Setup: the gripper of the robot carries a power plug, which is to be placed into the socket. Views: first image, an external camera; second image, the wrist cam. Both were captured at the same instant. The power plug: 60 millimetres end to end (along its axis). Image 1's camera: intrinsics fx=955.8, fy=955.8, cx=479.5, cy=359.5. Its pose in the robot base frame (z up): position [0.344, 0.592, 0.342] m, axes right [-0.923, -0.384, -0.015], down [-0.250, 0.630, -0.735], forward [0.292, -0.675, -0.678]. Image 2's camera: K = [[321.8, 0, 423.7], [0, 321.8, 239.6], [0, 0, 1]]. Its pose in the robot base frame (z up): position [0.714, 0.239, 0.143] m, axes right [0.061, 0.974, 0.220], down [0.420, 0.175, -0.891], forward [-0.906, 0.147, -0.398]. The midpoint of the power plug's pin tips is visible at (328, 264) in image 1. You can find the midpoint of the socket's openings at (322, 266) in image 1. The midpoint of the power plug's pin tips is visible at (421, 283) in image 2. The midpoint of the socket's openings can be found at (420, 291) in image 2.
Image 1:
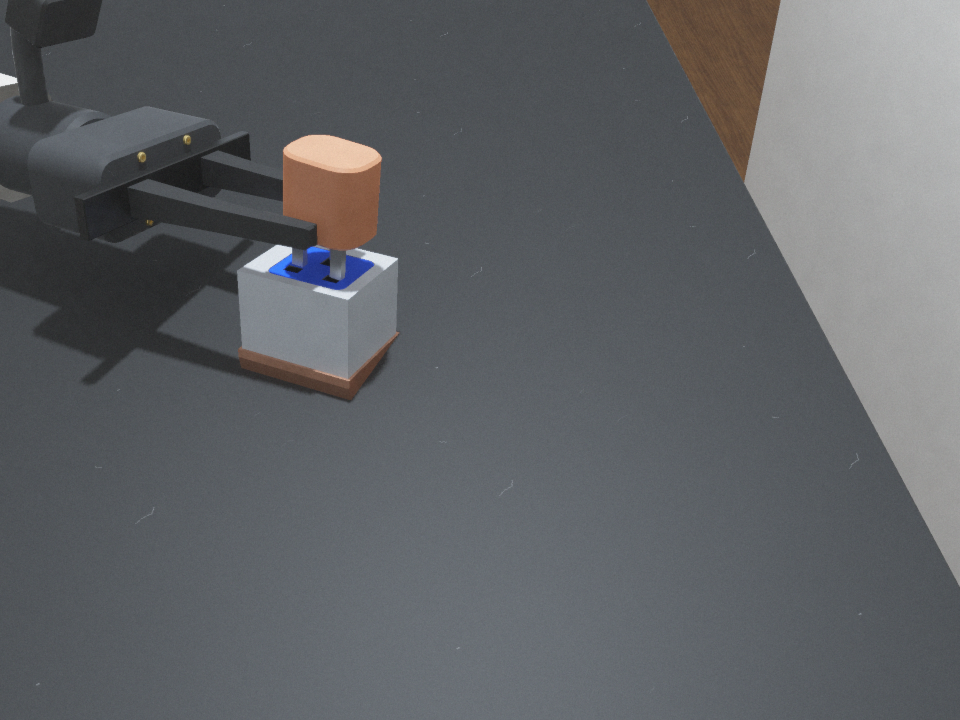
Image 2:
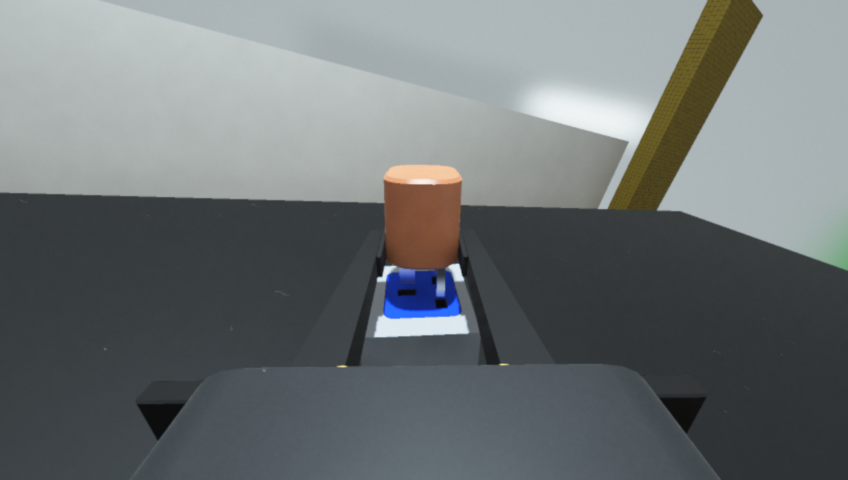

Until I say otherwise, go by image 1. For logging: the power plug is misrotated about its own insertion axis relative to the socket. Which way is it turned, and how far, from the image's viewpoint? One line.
clockwise 3 degrees
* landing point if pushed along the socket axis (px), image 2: (421, 287)

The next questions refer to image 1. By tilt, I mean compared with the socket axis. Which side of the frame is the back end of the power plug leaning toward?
Right

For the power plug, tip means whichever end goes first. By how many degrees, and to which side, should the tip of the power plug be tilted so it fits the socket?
2° to the right
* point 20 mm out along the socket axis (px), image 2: (420, 258)
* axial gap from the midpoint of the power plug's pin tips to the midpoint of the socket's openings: 2.7 mm
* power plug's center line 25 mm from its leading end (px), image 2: (421, 240)

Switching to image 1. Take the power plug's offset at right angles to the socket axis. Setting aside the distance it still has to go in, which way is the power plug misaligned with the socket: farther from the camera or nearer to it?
Nearer

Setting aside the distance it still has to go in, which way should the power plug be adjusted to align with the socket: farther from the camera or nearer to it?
Farther
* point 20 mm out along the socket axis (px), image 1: (321, 230)
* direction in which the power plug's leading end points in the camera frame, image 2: [-0.01, 0.93, 0.37]

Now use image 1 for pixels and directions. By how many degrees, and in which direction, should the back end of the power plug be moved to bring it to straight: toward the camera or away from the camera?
3°, away from the camera
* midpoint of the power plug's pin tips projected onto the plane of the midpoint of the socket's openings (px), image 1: (328, 269)
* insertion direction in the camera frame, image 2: [0.00, 0.91, 0.42]

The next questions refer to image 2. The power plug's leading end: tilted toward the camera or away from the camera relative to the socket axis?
toward
